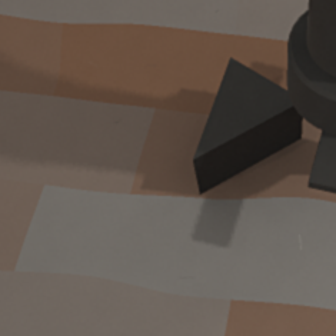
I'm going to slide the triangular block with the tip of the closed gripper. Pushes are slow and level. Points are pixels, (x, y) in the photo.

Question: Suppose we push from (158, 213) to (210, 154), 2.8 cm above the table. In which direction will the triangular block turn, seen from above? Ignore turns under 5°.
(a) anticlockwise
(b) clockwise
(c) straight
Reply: c
